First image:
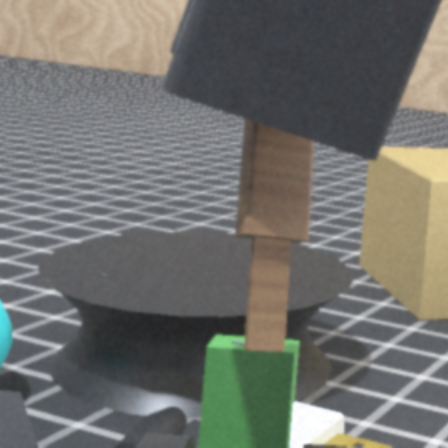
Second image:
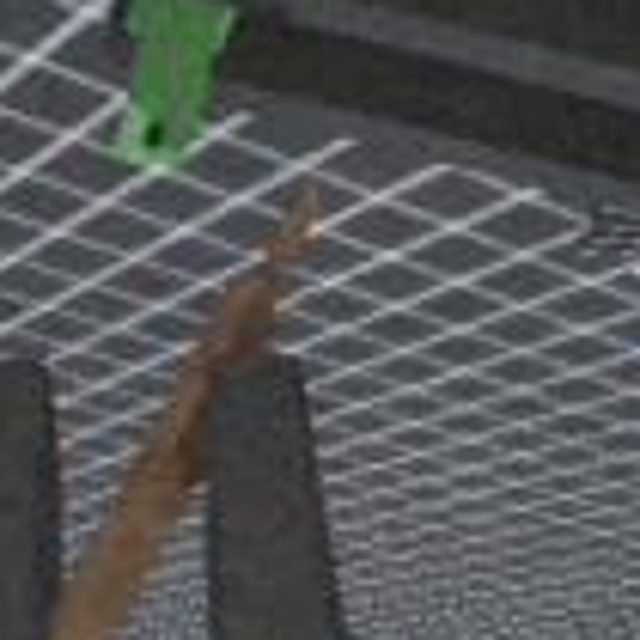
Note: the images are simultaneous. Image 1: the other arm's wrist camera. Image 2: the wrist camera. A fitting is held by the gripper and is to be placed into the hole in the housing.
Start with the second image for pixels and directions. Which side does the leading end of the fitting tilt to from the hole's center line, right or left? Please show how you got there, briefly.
Leading end at [314, 192]
30 mm back along its center line: [157, 488]
If it were straight, that would be at [250, 520]
The difference has a component of 98.0 px left
At about 12.32 px/mm, that's 98.0 / 12.32 = 8.0 mm
Its back end leans asin(8.0 / 30) = 15° that way, so its leading end points right
Final answer: Right

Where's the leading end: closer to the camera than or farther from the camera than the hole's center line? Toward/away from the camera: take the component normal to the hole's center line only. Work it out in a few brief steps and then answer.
The second image: leading end at [314, 192], hole at [153, 136]
The first image: leading end at [264, 350], hole at [254, 343]
Let g be the gap along the axis, d the offset away from the second image's camera, and s the offset to the right in the second image
s ≈ 14.7 mm
In the second image it looks 1.5 mm out along the axis: 0.88 g + 0.47 d - 0.03 s = 1.5
In the first image it looks 1.0 mm across the axis (right is positive): -1.0 d + 0.02 s = 1.0
Solving: g = 2.6 mm, d = -0.7 mm
Final answer: Closer

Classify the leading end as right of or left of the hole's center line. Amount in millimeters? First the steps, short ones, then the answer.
Leading end at [314, 192], hole at [153, 136]
Gap along the axis ≈ 2.6 mm
Pushed straight in, it lands at [319, 166]
Its miss has a component of 168.2 px right
Scale that way ≈ 11.44 px/mm
Offset = 168.2 / 11.44 = 14.7 mm
Final answer: Right, 14.7 mm
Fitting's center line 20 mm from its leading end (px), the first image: [278, 148]
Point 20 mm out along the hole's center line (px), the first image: [270, 161]
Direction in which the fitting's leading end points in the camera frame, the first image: [-0.02, 0.95, -0.31]
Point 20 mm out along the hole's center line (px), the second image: [105, 344]
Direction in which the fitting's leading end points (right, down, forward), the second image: [0.46, -0.84, 0.28]
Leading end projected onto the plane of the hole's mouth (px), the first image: [261, 378]

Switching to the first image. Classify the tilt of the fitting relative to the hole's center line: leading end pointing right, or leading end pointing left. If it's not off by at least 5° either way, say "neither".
neither

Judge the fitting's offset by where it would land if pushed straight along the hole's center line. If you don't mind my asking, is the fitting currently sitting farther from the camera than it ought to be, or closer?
closer

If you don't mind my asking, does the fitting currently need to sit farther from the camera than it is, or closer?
farther
